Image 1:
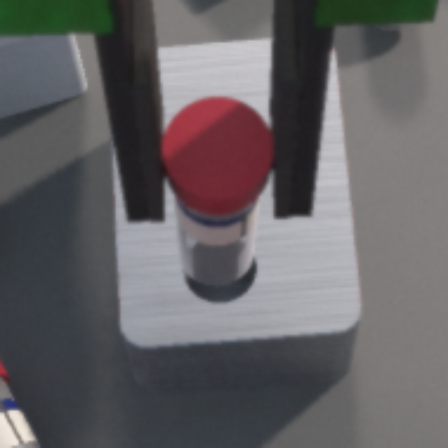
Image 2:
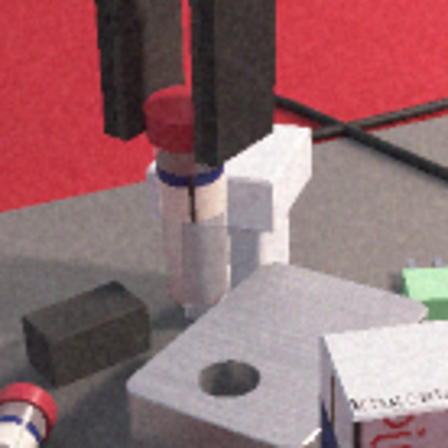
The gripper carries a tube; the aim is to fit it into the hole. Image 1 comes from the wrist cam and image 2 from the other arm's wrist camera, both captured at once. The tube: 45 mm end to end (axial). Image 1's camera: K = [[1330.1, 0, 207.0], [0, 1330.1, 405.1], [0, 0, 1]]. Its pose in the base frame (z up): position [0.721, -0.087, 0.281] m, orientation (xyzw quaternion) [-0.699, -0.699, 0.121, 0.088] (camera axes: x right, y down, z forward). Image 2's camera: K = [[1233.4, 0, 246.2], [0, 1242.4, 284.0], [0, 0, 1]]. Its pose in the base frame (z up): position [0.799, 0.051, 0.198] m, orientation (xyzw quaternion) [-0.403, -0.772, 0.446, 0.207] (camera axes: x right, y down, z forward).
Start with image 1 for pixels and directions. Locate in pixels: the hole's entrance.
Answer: (219, 268)
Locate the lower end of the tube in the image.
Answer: (215, 251)
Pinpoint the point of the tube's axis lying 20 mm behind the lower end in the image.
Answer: (216, 210)
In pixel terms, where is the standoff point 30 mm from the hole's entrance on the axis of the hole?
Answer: (213, 203)
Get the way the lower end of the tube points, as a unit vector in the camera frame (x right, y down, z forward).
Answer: [0.00, 0.23, 0.97]
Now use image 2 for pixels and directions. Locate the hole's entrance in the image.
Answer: (228, 378)
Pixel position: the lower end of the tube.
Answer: (199, 290)
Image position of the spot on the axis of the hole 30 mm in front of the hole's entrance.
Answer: (222, 266)
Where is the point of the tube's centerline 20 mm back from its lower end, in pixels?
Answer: (193, 211)
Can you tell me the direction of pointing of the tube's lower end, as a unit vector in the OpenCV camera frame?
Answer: [0.04, 0.81, 0.58]
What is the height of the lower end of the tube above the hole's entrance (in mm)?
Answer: 28.7
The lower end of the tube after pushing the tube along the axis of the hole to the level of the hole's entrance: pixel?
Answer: (207, 398)
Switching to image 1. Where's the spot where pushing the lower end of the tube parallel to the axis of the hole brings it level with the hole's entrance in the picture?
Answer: (221, 309)
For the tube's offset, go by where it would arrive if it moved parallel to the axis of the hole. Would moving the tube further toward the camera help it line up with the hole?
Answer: No
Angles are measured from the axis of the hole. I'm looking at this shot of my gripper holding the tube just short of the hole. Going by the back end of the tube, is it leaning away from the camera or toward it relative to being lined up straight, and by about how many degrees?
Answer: Toward the camera, 4°
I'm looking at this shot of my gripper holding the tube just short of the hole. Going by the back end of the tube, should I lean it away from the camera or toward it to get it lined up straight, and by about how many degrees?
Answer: Away from the camera, 4°
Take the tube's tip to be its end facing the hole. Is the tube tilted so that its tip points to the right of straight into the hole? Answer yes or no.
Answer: no
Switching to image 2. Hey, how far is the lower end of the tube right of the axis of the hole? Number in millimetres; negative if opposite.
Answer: -5.3
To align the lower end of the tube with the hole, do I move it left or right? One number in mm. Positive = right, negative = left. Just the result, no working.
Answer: +5.3
